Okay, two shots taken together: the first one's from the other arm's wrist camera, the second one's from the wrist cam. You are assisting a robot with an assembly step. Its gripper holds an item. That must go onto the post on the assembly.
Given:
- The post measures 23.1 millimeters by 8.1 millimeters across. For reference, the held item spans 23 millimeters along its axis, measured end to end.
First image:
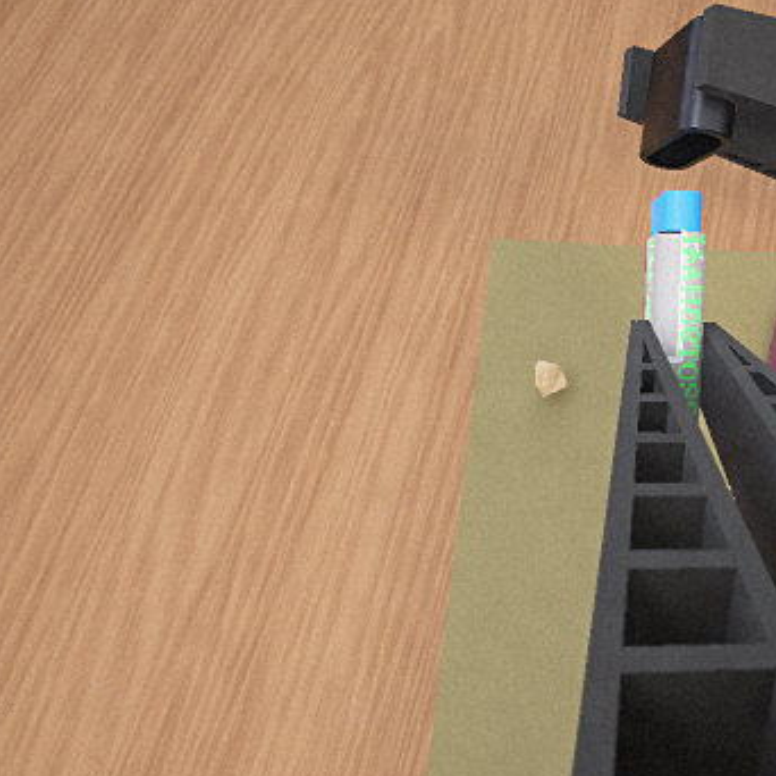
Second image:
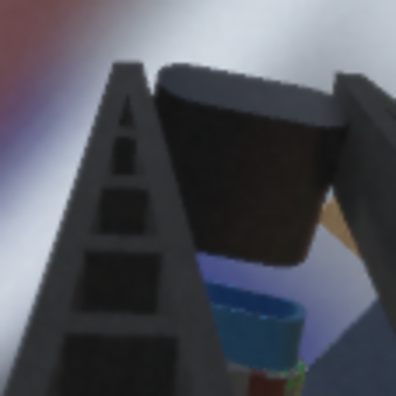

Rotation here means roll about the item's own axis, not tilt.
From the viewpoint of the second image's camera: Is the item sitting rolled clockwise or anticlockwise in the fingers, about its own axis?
Clockwise
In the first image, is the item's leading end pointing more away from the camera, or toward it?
Toward
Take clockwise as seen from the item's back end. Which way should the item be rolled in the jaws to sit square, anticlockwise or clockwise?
Anticlockwise
